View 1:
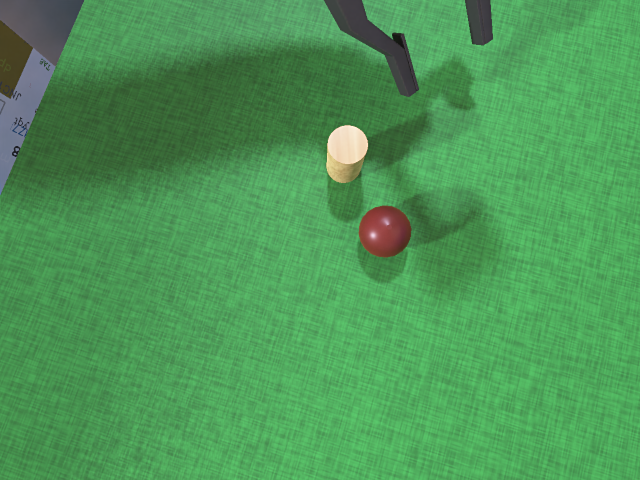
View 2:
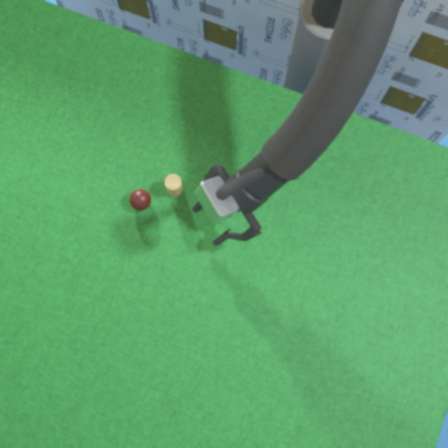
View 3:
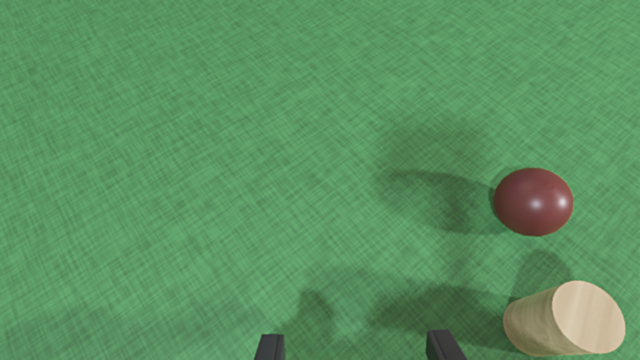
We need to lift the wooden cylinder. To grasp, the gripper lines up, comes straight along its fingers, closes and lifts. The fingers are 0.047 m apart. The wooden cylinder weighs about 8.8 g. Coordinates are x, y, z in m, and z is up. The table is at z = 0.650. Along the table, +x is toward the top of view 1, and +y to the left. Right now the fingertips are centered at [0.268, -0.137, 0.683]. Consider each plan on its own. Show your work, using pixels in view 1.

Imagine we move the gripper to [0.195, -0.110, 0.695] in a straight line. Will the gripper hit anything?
Path of the gripper's tip: [446, 66] to [408, 180]
Height above the table: 0.033 m to 0.045 m
Nothing is in the way.
Answer: No.

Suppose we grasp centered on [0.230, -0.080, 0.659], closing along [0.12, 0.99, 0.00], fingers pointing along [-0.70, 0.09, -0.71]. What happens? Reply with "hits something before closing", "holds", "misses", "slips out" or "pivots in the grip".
Open fingertips: [310, 139] and [383, 148]
Their height above the table: 0.009 m
Way in: clear.
The fingers overlap it by 0.004 m from their tips.
They meet a corner or a slope.
That's too steep for friction to hold.
Answer: slips out

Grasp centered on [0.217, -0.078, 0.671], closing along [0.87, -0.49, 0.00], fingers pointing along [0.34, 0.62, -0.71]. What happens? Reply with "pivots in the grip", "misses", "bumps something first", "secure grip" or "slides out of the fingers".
Open fingertips: [326, 190] and [363, 124]
Their height above the table: 0.021 m
Way in: clear.
The fingers overlap it by 0.019 m from their tips.
Width at the pads: 0.021 m
Once gripped, the pads press on it head-on.
Weight: about 8.8 g
Center of mass: [345, 156]
The pads can hold that.
Answer: secure grip

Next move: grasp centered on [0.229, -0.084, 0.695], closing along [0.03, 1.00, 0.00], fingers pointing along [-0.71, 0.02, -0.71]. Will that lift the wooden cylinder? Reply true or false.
Open fingertips: [315, 118] and [402, 120]
Their height above the table: 0.045 m
Way in: clear.
Between the pads: nothing. They close 0.006 m short of it.
Answer: false

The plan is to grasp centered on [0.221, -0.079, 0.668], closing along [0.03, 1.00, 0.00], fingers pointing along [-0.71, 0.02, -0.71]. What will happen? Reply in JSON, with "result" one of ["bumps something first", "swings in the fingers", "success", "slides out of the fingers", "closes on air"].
Open fingertips: [307, 150] and [385, 152]
Their height above the table: 0.018 m
Way in: clear.
The fingers overlap it by 0.016 m from their tips.
Width at the pads: 0.021 m
Once gripped, the pads press on it head-on.
Weight: about 8.8 g
Center of mass: [345, 156]
The pads can hold that.
Answer: {"result": "success"}

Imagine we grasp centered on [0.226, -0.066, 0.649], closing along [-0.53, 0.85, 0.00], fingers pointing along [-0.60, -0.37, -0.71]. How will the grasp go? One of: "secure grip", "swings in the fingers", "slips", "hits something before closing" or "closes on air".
Open fingertips: [294, 173] and [354, 137]
Their height above the table: -0.001 m
Way in: a finger hits the table at [279, 169].
Answer: hits something before closing
